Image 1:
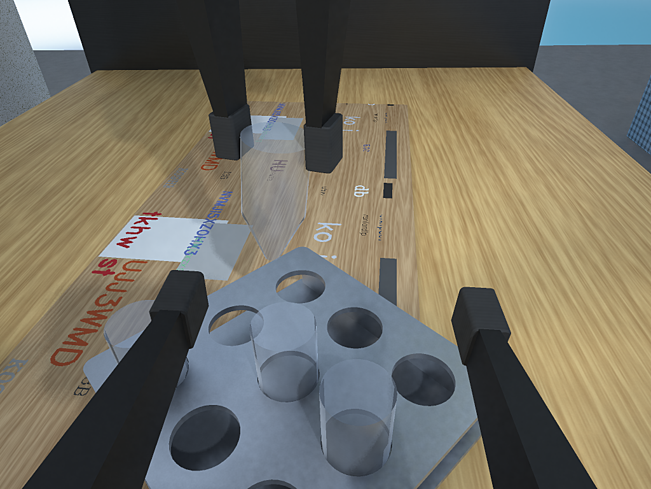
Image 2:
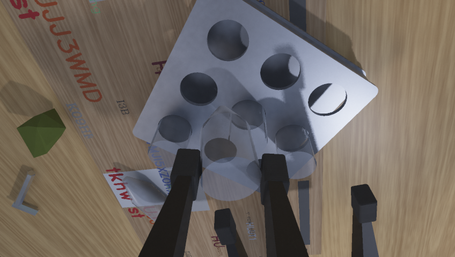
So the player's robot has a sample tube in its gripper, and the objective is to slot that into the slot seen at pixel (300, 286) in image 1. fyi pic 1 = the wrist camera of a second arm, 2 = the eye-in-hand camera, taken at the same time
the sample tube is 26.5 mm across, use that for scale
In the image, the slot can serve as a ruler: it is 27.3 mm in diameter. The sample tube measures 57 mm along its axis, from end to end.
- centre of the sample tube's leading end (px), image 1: (272, 255)
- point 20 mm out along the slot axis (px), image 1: (298, 257)
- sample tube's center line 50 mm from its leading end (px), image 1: (276, 154)
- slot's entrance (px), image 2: (227, 41)
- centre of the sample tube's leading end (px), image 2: (222, 110)
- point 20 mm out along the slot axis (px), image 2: (226, 52)
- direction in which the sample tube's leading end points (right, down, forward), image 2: [-0.08, -0.58, 0.81]
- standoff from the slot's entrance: 40.6 mm
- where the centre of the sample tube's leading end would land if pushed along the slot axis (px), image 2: (225, 79)
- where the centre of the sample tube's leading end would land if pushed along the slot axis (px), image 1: (279, 320)
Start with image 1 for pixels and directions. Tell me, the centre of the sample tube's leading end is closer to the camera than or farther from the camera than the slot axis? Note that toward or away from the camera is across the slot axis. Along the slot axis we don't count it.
closer
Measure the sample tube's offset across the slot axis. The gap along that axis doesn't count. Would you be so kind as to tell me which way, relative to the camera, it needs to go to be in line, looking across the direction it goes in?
Away from the camera
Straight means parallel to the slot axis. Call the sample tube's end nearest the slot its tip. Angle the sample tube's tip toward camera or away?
toward
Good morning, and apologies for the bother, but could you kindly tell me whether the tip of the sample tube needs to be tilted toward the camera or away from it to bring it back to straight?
Toward
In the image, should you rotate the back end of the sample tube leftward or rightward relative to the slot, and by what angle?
Leftward, 7°
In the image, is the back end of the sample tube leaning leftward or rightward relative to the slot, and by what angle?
Rightward, 7°
